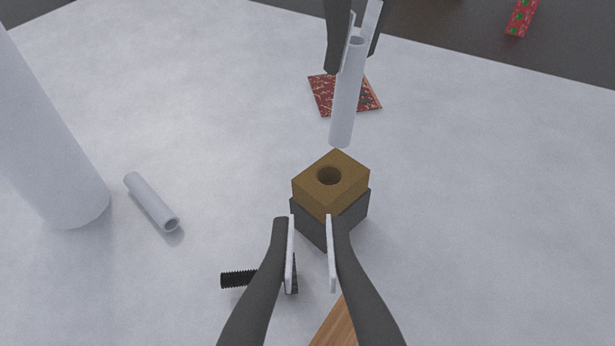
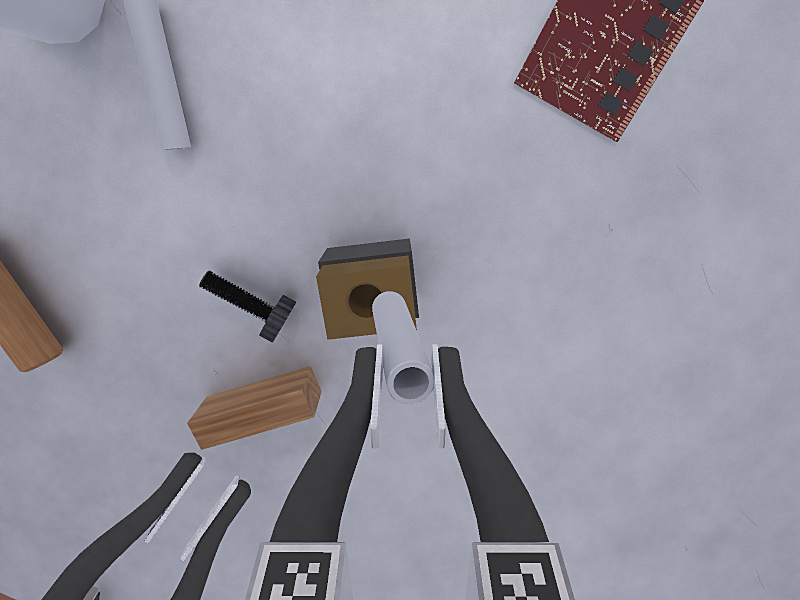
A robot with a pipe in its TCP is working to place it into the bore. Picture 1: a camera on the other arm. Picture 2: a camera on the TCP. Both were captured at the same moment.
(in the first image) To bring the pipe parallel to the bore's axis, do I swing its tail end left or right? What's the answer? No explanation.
left
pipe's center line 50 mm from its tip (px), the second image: (402, 353)
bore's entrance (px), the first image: (329, 174)
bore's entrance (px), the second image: (365, 302)
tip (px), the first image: (339, 141)
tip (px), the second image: (389, 307)
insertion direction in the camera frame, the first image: [0.03, 0.66, 0.75]
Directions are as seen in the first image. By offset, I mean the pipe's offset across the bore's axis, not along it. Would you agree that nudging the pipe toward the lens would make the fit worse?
No
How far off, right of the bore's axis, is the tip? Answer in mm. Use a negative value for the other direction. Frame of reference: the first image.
5.7
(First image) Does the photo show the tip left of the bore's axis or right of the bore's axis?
right
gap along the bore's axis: 21.9 mm
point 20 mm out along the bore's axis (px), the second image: (363, 315)
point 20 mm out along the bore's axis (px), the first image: (330, 154)
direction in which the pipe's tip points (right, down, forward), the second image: [-0.12, -0.32, 0.94]
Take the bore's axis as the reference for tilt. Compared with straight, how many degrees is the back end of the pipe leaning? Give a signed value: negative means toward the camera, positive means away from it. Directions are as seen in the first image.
+4°
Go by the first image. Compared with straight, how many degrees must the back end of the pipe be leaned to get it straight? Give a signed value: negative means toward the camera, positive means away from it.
-4°
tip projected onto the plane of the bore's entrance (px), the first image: (337, 163)
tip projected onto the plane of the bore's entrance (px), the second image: (389, 293)
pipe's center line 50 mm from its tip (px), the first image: (349, 76)
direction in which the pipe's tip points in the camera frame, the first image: [-0.06, 0.70, 0.71]
